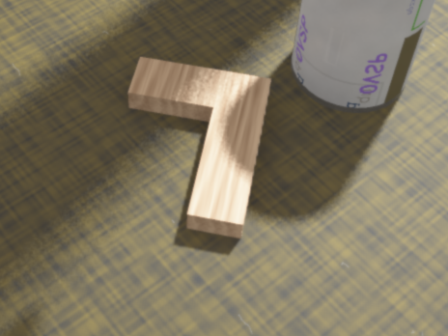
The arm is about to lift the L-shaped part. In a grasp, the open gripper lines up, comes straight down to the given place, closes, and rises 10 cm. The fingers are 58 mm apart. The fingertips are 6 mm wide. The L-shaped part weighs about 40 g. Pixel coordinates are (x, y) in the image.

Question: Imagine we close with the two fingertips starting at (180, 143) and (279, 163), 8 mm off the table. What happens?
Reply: It's held firmly, and lifts cleanly.
